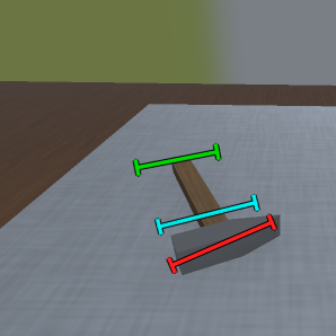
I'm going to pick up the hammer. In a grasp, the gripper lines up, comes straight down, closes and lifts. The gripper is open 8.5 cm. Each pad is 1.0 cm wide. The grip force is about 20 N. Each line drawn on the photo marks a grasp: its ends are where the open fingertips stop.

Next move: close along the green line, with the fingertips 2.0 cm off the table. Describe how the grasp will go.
The fingers miss it, and close on air.
